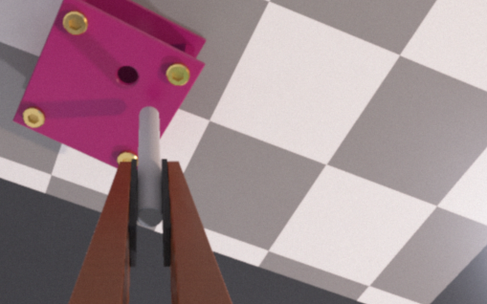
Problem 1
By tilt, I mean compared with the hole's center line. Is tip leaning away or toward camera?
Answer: away
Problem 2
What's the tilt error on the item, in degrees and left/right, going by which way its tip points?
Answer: 5° left
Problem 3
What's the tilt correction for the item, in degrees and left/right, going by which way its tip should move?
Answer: 5° right
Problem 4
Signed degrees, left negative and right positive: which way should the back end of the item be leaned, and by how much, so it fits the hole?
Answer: -5°
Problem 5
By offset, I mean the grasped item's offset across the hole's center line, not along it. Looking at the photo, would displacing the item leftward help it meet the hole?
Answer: Yes
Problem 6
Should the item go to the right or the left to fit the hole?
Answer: It should go to the left.
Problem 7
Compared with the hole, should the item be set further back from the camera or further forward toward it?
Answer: Further forward
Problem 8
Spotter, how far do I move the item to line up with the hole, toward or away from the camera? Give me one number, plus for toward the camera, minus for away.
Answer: +6.8 mm
